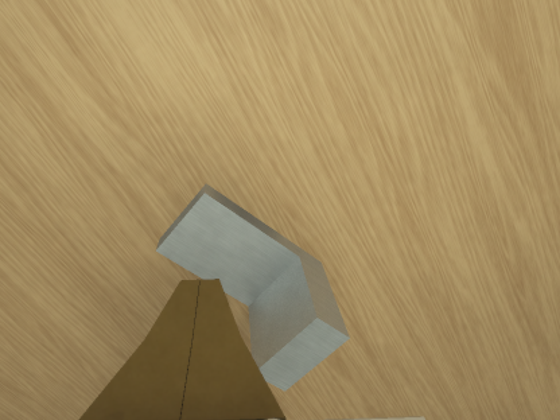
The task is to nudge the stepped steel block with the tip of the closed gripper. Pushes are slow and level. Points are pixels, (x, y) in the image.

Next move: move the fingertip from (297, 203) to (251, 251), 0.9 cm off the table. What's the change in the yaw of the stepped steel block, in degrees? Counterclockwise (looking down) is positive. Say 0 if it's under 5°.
24
